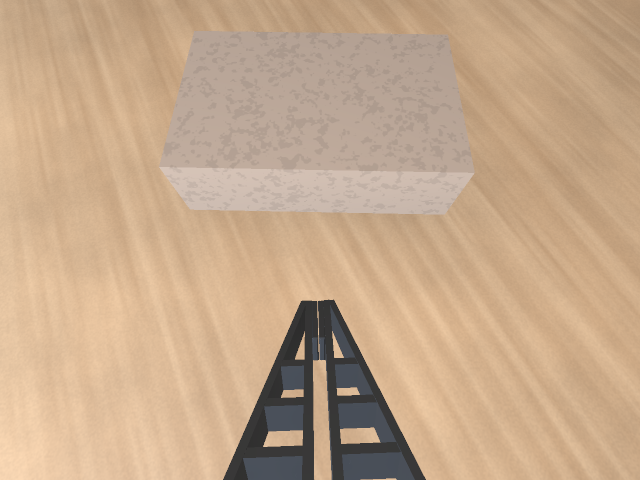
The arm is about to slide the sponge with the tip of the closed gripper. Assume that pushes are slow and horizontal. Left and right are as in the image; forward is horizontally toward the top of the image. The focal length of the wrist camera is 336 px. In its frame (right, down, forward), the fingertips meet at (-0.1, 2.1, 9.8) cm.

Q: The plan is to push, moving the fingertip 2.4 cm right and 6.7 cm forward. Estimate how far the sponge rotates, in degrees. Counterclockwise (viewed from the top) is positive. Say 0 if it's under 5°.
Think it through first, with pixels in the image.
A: The push goes from (317, 310) to (384, 129).
In the image, it goes mostly up.
The center of mass is at (318, 122).
The push's line passes right of the center of mass.
Pushing up, right of the center of mass, turns it counterclockwise.
Answer: 27

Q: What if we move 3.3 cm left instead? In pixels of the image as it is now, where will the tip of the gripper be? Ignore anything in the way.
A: (203, 310)
